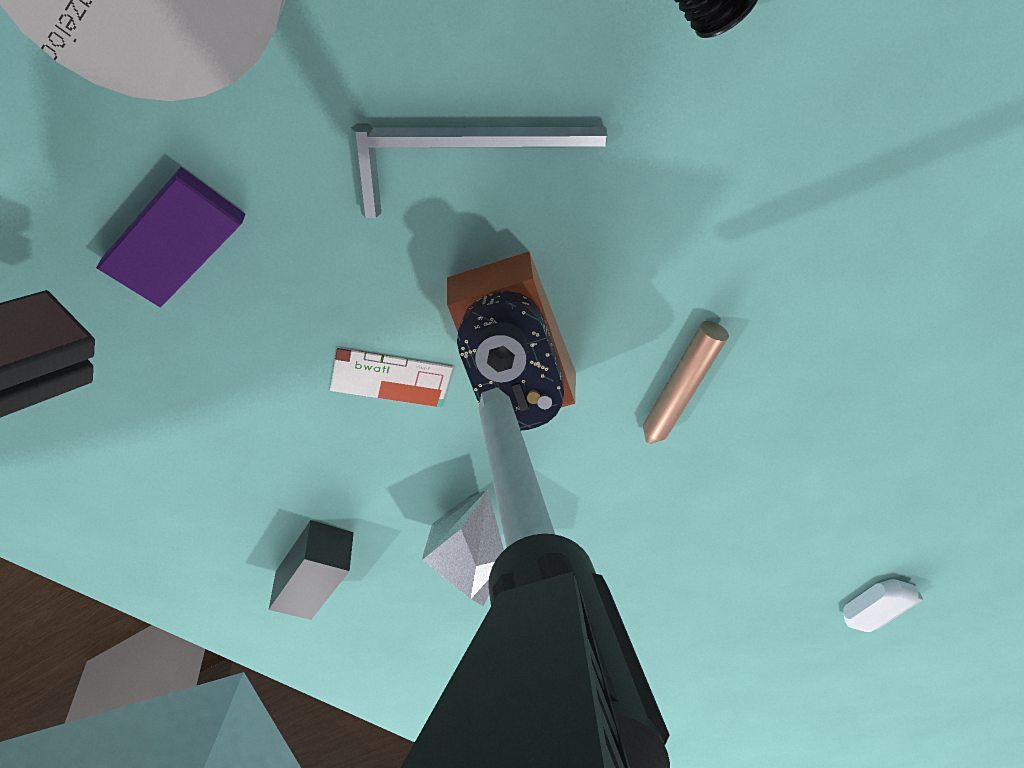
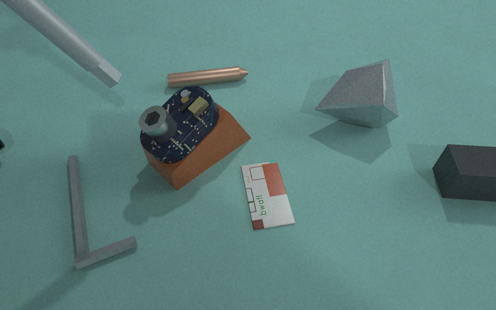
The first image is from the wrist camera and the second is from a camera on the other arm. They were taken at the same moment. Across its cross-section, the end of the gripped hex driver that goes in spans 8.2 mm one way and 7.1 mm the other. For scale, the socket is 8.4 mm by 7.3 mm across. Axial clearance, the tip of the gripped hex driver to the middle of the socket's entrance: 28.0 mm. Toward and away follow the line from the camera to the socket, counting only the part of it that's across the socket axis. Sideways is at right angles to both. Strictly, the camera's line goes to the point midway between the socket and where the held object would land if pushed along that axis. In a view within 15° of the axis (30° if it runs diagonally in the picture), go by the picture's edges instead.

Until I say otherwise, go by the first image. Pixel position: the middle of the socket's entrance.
(500, 359)

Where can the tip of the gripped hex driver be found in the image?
(493, 402)

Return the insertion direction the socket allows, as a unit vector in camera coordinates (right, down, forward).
[0.05, -0.40, 0.91]

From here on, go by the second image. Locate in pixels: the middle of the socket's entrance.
(152, 118)

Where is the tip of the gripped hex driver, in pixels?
(114, 80)

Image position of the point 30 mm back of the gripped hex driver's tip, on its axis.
(44, 20)

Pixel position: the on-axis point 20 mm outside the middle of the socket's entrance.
(126, 92)

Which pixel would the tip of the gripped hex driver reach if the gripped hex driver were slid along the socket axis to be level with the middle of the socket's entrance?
(152, 118)

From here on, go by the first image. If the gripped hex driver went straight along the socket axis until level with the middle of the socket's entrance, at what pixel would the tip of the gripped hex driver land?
(500, 359)

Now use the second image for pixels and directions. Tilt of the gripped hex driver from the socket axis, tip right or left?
Right

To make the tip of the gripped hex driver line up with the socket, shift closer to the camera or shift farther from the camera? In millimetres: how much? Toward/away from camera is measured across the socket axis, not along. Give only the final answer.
0 mm

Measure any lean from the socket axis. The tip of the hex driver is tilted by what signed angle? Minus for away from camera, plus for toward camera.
+11°

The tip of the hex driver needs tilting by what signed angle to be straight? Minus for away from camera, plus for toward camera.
-11°

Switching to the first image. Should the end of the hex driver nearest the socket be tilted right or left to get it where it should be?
right

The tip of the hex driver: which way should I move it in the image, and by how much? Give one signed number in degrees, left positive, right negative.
-8°
